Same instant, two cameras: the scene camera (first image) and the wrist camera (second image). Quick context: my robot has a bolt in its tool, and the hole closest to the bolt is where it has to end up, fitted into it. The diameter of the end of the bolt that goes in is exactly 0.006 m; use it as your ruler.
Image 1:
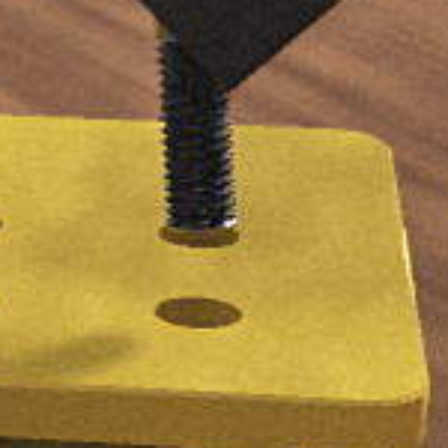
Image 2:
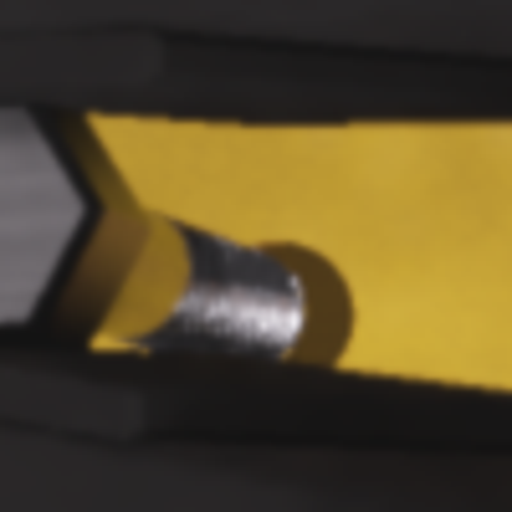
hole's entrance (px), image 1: [197, 312]
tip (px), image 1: [201, 225]
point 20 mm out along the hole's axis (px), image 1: [211, 82]
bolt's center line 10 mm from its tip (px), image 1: [195, 106]
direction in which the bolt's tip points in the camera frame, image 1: [0.10, 0.97, 0.23]
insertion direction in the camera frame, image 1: [0.02, 0.93, 0.37]
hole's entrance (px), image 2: [278, 314]
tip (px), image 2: [243, 312]
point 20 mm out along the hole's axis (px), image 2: [185, 318]
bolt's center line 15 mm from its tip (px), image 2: [129, 273]
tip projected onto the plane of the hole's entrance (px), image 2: [275, 311]
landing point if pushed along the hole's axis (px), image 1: [196, 311]

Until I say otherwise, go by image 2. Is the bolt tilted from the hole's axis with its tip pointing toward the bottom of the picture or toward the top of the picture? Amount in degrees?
7° down
